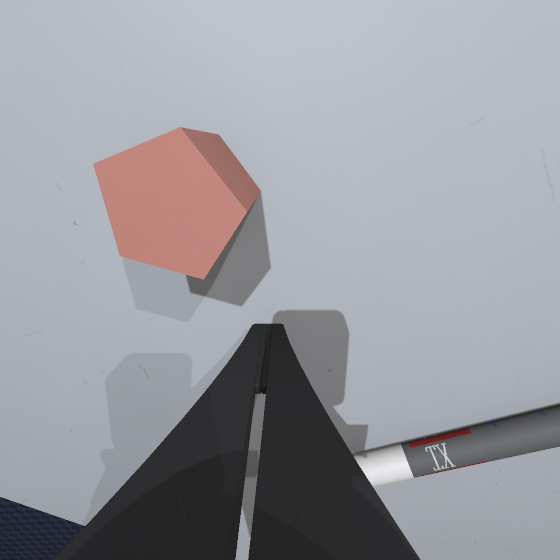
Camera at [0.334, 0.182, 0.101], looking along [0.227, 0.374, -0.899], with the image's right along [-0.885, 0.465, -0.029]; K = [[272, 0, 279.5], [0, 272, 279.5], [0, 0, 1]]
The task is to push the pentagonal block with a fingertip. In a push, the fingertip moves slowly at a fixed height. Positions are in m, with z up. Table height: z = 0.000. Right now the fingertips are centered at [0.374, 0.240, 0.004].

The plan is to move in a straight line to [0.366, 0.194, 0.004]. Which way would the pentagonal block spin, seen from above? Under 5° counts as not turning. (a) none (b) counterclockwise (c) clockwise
a

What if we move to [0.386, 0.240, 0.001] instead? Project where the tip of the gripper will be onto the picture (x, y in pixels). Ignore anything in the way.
[246, 333]
